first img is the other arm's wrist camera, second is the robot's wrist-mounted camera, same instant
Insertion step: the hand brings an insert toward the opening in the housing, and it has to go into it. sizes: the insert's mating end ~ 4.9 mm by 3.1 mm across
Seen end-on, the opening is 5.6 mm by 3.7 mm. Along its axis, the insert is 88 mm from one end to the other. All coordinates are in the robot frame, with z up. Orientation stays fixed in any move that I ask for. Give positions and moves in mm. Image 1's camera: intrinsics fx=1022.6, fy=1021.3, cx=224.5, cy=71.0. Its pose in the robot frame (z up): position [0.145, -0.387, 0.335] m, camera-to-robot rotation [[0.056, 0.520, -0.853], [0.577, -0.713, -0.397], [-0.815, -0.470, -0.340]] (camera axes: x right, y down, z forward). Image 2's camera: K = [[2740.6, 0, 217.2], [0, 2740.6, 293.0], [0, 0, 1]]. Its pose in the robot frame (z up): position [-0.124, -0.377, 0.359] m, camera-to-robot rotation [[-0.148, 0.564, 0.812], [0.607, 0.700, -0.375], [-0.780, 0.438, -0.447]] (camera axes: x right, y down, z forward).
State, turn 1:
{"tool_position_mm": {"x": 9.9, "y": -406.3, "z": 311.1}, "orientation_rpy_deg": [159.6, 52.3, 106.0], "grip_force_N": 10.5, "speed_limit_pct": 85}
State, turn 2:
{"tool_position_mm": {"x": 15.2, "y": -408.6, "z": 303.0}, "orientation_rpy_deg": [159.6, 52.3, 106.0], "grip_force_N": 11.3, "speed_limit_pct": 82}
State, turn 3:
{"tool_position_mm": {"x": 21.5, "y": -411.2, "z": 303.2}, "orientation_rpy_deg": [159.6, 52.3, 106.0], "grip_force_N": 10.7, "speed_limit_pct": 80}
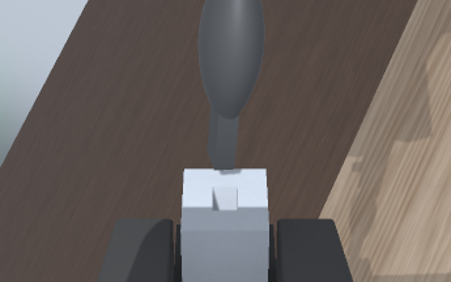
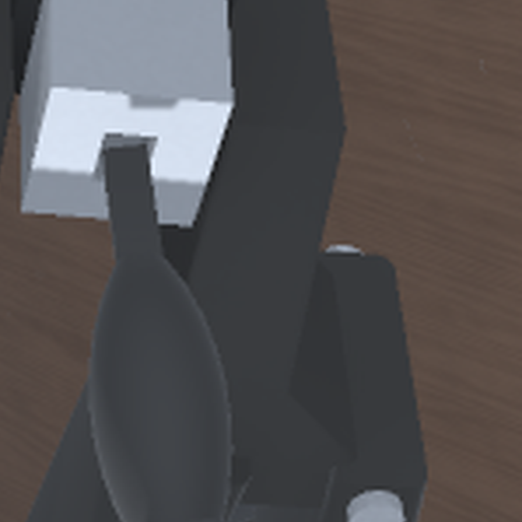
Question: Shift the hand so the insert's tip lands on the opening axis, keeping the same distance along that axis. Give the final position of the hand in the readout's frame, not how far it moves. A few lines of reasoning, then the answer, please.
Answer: Now at {"x": 21.5, "y": -411.2, "z": 303.2}
Move by {"x": 4.1, "y": 0.3, "z": -0.4}
x: 21.5 + 4.1 = 25.6
y: -411.2 + 0.3 = -410.9
z: 303.2 - 0.4 = 302.8
=> {"x": 25.6, "y": -410.9, "z": 302.8}

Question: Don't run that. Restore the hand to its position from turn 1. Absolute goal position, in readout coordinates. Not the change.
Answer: {"x": 9.9, "y": -406.3, "z": 311.1}
